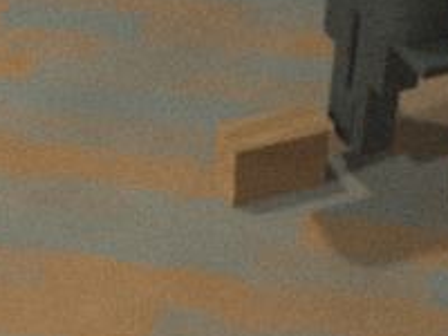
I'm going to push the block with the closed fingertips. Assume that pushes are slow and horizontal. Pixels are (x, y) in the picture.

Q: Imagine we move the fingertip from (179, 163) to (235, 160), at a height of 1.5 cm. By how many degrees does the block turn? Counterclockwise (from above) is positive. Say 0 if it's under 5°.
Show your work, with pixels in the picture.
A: In the picture, it goes mostly right.
The center of mass is at (271, 155).
The push's line passes through the center of mass.
Pushing right, through the center of mass, slides it with almost no turn.
Answer: 0
